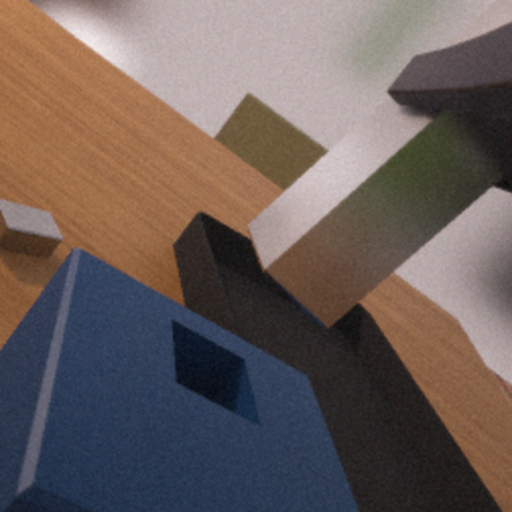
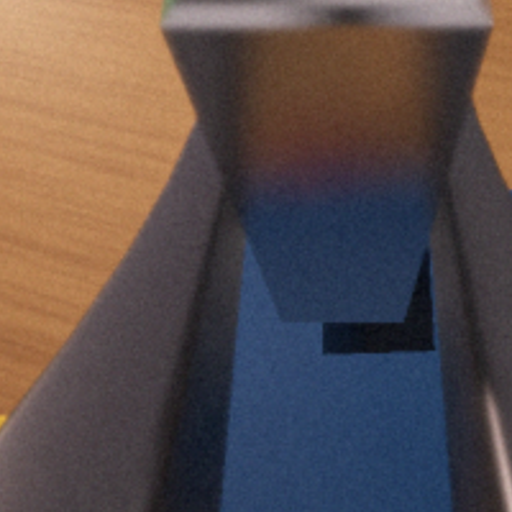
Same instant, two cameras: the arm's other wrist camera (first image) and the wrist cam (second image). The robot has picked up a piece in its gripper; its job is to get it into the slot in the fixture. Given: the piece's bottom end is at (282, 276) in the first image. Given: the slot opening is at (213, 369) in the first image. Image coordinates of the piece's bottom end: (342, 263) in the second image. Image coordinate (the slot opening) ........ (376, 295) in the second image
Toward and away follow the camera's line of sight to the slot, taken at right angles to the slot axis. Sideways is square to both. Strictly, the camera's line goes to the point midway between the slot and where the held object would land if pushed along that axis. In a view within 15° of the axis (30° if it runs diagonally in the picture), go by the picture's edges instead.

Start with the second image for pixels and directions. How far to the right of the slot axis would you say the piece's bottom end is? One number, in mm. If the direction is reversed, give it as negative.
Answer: -1.3
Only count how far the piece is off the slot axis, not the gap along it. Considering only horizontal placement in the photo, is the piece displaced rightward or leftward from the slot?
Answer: It's displaced leftward.
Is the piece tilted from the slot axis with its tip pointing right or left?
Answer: left
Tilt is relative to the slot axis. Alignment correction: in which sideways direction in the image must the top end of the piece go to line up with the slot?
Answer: Left
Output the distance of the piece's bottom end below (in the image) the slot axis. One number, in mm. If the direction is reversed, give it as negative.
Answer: 0.5
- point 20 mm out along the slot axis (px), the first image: (272, 296)
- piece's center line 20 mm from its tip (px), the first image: (359, 208)
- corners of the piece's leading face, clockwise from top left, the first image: (248, 232), (299, 279), (321, 325), (263, 272)
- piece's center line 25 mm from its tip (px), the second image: (340, 208)
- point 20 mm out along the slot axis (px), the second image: (356, 267)
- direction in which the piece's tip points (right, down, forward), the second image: [0.01, 0.46, 0.89]
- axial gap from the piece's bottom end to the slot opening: 24.8 mm
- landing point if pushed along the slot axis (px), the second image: (369, 299)
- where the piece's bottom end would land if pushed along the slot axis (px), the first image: (209, 368)
